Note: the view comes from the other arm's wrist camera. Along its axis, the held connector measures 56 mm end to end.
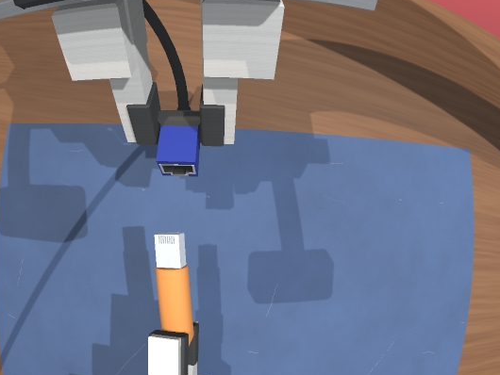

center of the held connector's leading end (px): (169,233)
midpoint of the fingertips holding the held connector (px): (176,328)
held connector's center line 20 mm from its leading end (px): (172,277)
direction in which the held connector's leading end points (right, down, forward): [-0.05, -1.00, 0.08]
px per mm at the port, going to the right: 2.5
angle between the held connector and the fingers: 13°
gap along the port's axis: 0.0229 m
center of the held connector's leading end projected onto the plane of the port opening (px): (173,185)
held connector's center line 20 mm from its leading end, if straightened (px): (166,278)
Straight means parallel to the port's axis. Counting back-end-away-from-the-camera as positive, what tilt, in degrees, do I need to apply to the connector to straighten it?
-18 degrees
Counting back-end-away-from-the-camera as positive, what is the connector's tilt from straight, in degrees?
18 degrees
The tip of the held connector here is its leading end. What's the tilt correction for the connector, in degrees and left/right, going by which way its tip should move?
8° right
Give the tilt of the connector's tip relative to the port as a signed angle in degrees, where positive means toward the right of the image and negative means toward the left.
-8°
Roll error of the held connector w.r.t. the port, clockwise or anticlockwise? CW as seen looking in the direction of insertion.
anticlockwise
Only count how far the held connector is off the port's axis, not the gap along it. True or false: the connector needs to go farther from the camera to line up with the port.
False
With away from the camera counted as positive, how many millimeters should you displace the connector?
-19.8 mm
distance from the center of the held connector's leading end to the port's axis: 0.0198 m
